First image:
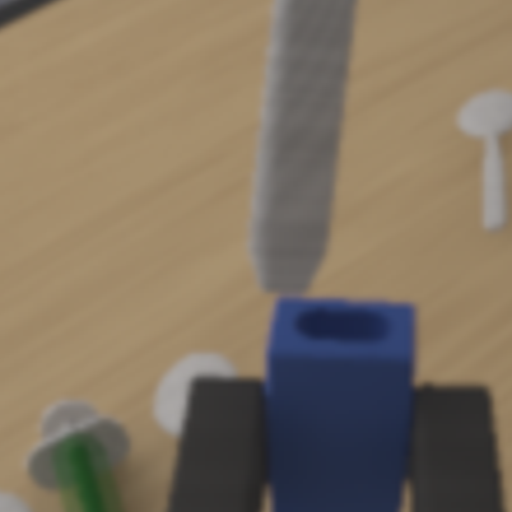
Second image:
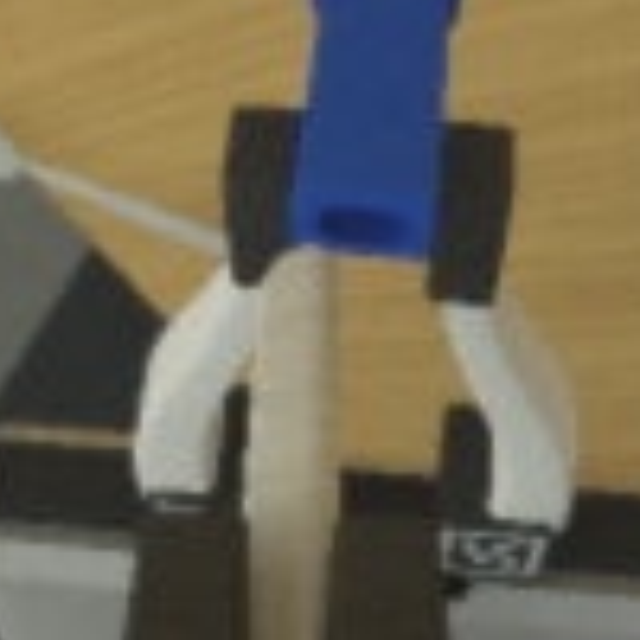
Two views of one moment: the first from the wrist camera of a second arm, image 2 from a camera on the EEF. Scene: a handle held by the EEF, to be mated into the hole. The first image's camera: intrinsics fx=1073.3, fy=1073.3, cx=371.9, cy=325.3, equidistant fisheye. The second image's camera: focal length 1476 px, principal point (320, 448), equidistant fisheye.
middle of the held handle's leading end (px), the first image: (283, 290)
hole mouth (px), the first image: (343, 325)
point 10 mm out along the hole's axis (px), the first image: (346, 237)
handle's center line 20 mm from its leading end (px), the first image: (306, 81)
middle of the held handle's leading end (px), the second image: (300, 258)
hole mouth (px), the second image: (362, 227)
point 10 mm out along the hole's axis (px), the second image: (354, 306)
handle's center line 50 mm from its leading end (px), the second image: (287, 618)
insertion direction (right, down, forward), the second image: [0.10, -0.86, 0.51]
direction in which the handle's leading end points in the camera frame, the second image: [0.01, -0.62, 0.78]
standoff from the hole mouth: 4 mm
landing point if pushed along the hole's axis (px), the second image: (304, 225)
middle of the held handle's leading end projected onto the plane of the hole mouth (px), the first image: (283, 326)
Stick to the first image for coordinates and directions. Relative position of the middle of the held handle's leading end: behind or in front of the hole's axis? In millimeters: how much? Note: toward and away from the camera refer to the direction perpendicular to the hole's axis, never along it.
0 mm
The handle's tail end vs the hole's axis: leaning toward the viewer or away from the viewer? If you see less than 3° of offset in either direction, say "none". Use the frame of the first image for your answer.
away
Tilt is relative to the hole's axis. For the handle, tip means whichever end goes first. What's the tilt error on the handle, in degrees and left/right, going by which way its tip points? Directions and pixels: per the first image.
5° left
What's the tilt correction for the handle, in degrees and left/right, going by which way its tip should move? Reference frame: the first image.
5° right
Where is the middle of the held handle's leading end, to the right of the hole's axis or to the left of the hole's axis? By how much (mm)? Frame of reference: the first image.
left, 6 mm
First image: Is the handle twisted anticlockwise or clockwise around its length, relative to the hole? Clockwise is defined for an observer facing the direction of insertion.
anticlockwise
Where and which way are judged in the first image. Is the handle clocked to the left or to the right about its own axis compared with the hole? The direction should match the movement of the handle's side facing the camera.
right
